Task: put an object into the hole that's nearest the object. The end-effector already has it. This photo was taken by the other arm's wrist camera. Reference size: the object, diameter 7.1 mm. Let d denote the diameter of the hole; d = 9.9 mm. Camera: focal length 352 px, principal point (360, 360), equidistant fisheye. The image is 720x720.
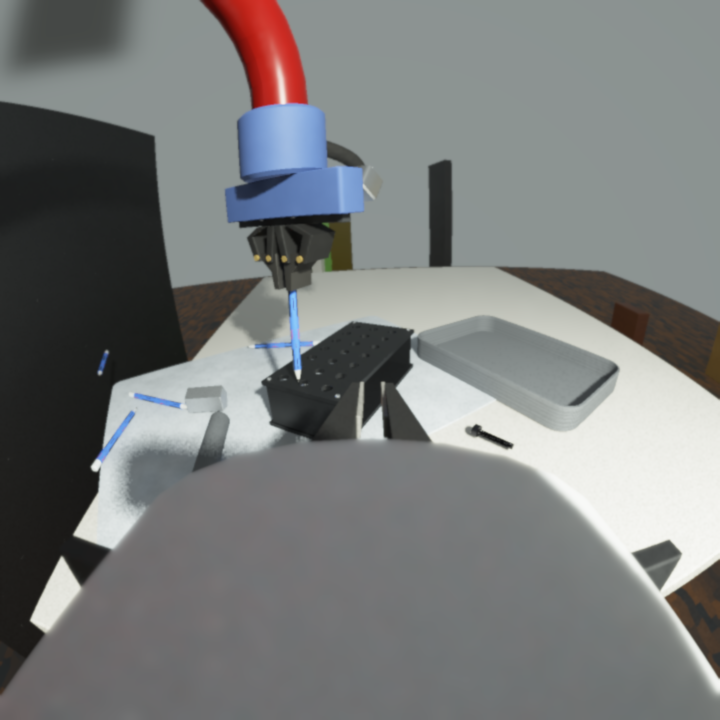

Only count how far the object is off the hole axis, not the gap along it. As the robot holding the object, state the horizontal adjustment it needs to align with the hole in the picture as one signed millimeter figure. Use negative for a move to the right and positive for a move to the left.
-4.2 mm

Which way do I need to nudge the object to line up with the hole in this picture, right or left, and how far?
Right, 4.2 mm

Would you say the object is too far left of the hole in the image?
Yes

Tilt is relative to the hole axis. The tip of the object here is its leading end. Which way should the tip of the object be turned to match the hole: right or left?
Right

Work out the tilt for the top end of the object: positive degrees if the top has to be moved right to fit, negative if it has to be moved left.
-2.6°
